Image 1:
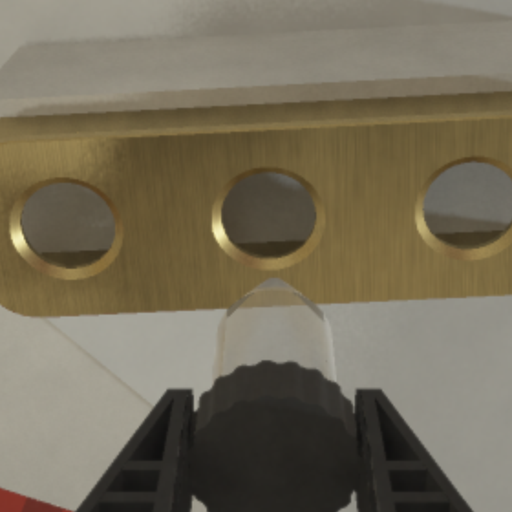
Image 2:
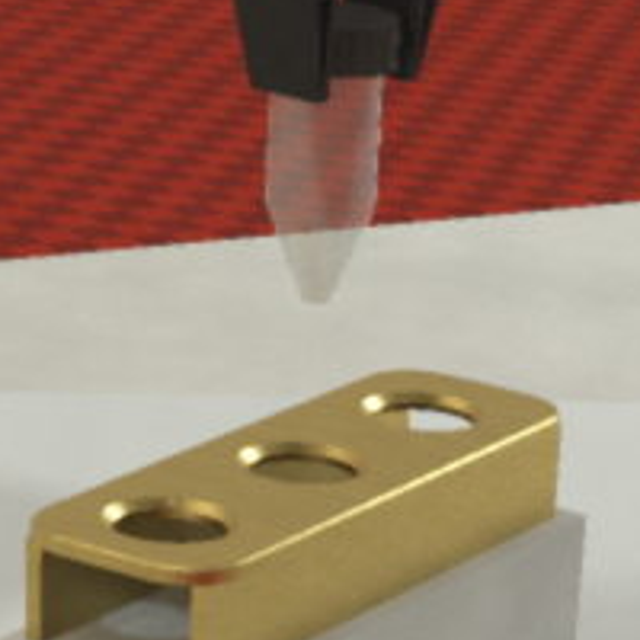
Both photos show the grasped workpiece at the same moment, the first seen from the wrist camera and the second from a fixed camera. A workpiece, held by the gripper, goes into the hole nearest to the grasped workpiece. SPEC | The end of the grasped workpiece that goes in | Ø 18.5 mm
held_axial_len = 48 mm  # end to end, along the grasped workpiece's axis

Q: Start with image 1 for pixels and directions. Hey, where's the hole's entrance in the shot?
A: (268, 219)
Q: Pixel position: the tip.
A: (274, 289)
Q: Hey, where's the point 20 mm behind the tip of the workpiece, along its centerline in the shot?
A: (274, 351)
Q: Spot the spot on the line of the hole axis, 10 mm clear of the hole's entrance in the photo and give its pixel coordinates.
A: (268, 241)
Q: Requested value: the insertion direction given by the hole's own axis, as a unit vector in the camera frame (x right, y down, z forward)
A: [0.00, -0.41, 0.91]
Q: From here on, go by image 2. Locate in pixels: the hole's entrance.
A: (303, 462)
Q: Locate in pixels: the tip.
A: (315, 300)
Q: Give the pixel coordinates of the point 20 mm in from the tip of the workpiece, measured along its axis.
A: (321, 183)
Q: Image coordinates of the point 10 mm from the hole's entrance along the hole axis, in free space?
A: (305, 407)
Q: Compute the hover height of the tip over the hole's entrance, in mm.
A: 28.7
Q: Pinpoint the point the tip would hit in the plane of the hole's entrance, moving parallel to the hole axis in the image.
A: (307, 461)
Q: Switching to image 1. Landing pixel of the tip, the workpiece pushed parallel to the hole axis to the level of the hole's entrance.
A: (274, 219)
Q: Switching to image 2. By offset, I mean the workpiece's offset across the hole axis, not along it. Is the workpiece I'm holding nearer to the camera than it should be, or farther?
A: It's farther than it should be.
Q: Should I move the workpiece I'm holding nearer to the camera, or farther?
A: I should move it nearer.
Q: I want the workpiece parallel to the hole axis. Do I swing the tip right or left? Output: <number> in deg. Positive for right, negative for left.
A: 0
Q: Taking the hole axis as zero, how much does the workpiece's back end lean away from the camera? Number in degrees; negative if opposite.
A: 0
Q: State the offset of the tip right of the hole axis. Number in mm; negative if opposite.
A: +0.7
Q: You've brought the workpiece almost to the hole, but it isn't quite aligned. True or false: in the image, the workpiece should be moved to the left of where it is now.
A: True
